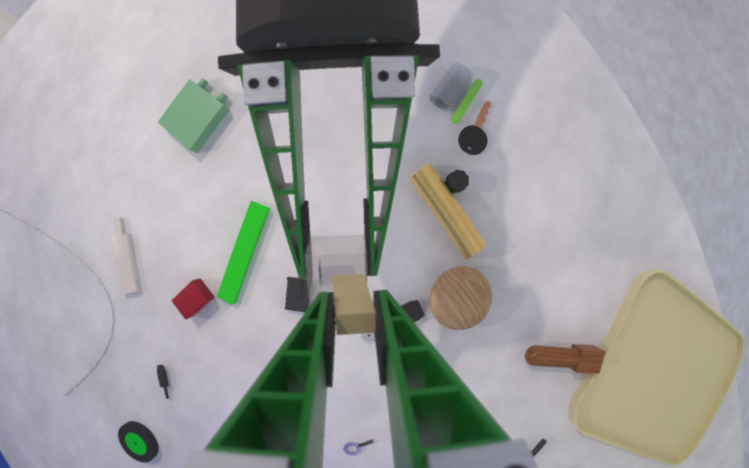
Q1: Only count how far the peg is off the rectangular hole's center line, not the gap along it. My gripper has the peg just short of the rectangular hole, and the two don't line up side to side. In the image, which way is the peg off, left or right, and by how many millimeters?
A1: Right, 4.9 mm
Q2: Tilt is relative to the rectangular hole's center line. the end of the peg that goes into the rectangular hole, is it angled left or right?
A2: left
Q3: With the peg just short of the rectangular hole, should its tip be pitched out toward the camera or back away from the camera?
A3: Out toward the camera
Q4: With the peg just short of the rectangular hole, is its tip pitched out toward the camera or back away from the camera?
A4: Back away from the camera
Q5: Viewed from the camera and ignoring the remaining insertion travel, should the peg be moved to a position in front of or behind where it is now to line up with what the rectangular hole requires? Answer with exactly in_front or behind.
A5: in_front
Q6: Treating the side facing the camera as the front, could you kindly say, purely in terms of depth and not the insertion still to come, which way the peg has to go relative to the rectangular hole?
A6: Toward the front
